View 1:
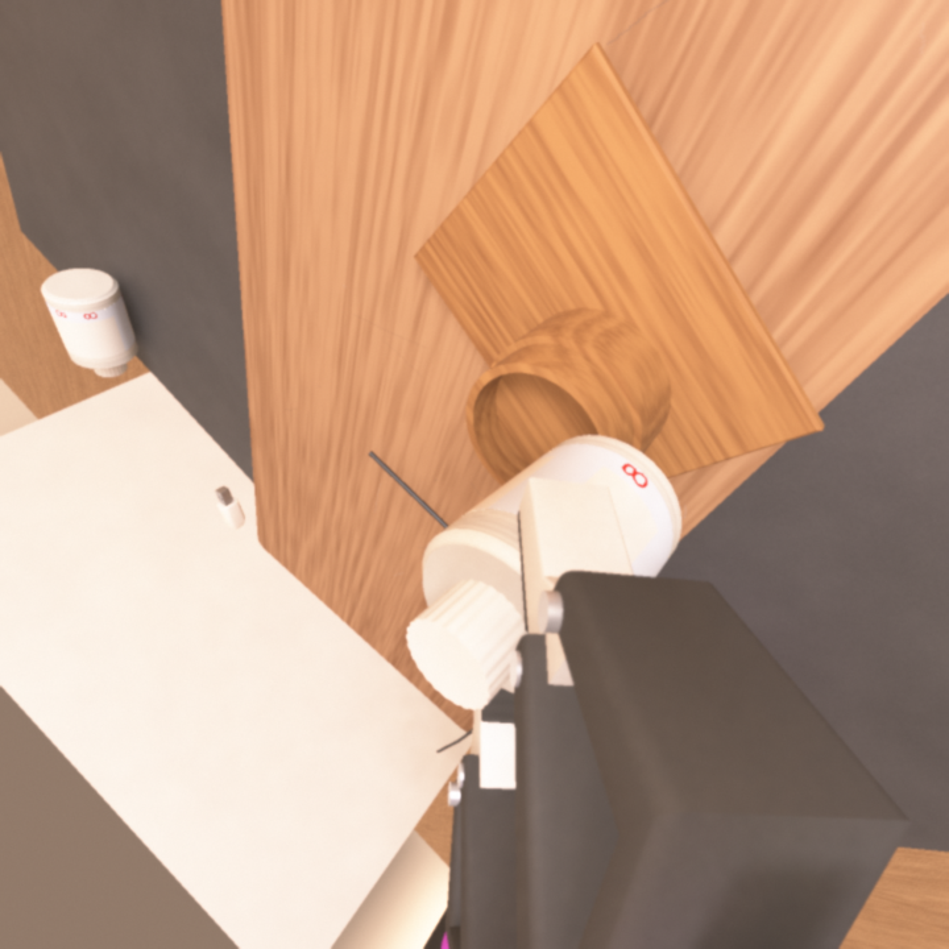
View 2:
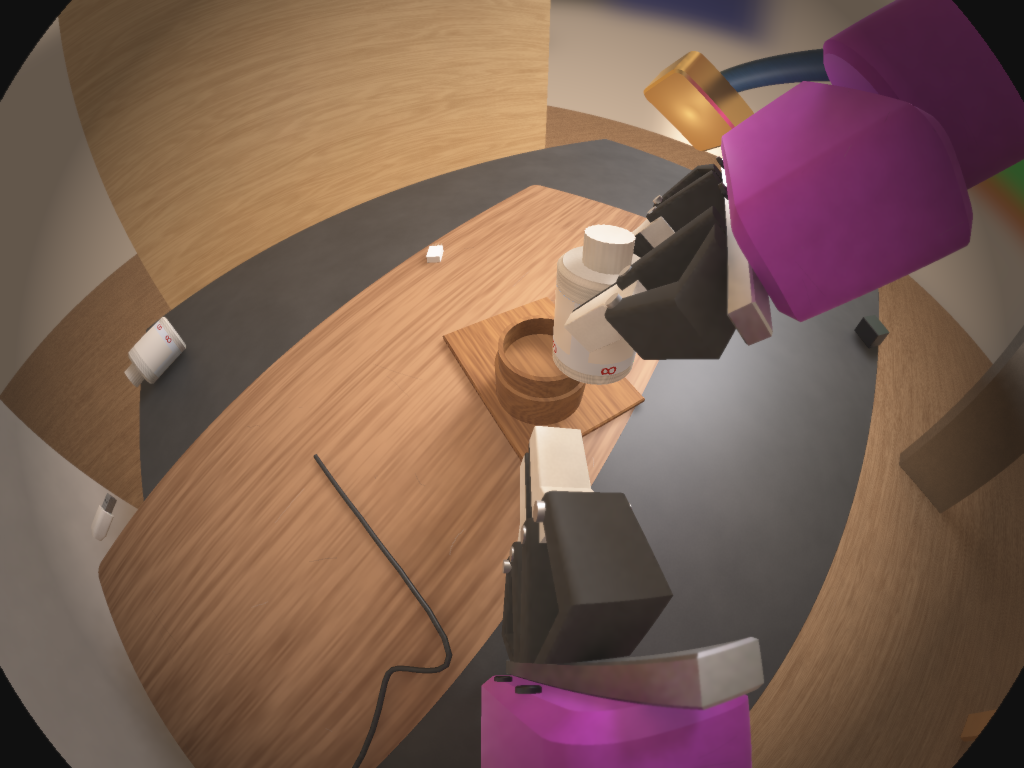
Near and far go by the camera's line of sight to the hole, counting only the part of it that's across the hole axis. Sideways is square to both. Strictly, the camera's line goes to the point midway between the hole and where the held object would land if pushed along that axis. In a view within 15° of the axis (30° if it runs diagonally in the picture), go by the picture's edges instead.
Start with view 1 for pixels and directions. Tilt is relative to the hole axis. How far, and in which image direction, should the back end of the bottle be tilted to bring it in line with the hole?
5.5° to the right
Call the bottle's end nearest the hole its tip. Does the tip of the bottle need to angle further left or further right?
Further left
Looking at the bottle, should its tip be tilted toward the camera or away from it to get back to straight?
toward
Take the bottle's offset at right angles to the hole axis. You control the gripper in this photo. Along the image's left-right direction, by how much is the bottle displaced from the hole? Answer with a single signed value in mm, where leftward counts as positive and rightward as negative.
-24 mm
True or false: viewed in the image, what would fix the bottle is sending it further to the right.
False
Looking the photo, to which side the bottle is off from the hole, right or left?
Right
